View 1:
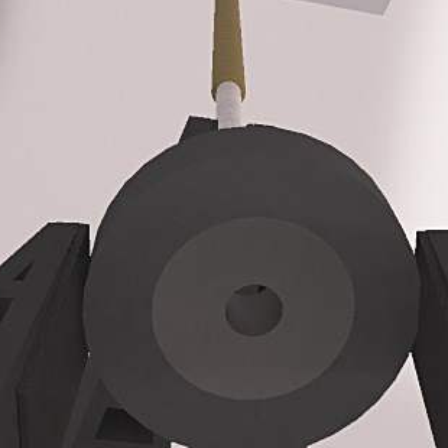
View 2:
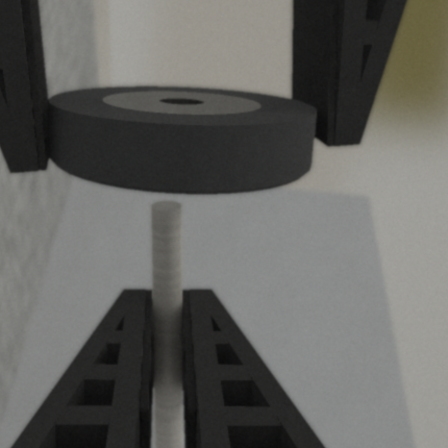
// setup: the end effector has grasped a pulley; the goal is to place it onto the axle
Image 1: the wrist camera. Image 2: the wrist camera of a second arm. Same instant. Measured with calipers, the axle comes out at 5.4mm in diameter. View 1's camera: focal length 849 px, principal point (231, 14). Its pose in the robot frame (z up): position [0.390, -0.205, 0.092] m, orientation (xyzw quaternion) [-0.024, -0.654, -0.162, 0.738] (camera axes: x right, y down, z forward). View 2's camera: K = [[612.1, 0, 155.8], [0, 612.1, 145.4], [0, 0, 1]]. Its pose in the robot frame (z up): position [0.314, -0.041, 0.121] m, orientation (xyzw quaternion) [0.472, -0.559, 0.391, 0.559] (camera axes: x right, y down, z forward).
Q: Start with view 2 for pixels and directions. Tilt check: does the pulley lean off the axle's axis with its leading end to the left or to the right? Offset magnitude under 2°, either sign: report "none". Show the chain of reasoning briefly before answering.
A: Leading end at (179, 158)
10 mm back along its center line: (181, 100)
If it were straight, that would be at (178, 101)
The difference has a component of 2.8 px to the right
At about 5.98 px/mm, that's 2.8 / 5.98 = 0.5 mm
Its rear end leans asin(0.5 / 10) = 3° that way, so its leading end points to the left
So: left
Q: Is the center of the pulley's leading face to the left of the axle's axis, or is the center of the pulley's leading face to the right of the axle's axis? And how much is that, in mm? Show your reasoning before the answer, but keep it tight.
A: Leading end at (179, 158), axle at (166, 205)
Gap along the axis ≈ 8.5 mm
Pushed straight on, it lands at (179, 205)
Its miss has a component of 12.9 px to the right
Scale that way ≈ 5.72 px/mm
Offset = 12.9 / 5.72 = 2.3 mm
So: right, 2.3 mm
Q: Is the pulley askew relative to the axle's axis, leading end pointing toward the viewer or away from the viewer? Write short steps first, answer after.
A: Leading end at (179, 158)
10 mm back along its center line: (181, 100)
If it were straight, that would be at (178, 101)
The difference has a component of 0.4 px away from the viewer
At about 1.07 px/mm, that's 0.4 / 1.07 = 0.4 mm
Its rear end leans asin(0.4 / 10) = 2° that way, so its leading end points toward the viewer
So: toward
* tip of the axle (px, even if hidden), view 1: (231, 239)
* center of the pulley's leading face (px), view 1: (247, 271)
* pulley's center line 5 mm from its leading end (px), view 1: (250, 290)
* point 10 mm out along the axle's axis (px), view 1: (232, 275)
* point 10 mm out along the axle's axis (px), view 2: (165, 150)
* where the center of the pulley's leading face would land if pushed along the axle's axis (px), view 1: (246, 240)
